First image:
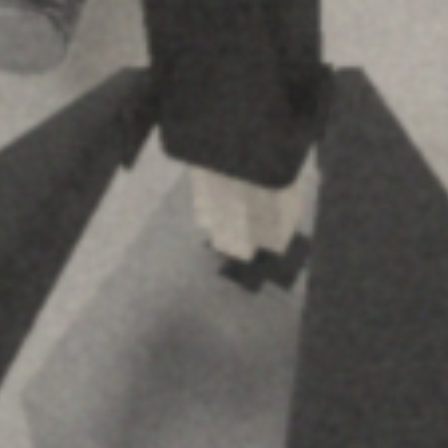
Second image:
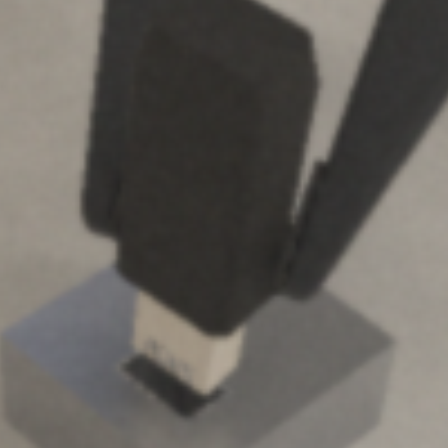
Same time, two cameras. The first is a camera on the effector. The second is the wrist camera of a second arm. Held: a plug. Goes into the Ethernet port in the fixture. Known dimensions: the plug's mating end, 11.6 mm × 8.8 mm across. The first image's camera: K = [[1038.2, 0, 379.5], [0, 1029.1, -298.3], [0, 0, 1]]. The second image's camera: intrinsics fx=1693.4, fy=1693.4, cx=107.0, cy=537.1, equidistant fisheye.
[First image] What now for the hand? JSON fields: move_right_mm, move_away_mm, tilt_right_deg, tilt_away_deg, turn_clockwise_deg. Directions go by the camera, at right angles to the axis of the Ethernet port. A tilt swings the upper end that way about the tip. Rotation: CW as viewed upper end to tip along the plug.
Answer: {"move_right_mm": 1.4, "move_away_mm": -0.4, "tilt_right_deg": 3, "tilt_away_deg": -6, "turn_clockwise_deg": 7}
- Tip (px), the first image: (251, 217)
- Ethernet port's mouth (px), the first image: (262, 244)
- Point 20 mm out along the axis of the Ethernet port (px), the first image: (263, 149)
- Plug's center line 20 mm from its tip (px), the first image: (241, 104)
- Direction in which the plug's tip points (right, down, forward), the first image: [0.00, 0.89, 0.45]
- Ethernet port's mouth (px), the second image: (172, 379)
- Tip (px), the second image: (184, 355)
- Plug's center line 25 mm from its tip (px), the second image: (204, 222)
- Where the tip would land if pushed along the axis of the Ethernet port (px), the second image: (182, 384)
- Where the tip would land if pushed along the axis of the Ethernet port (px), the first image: (251, 241)
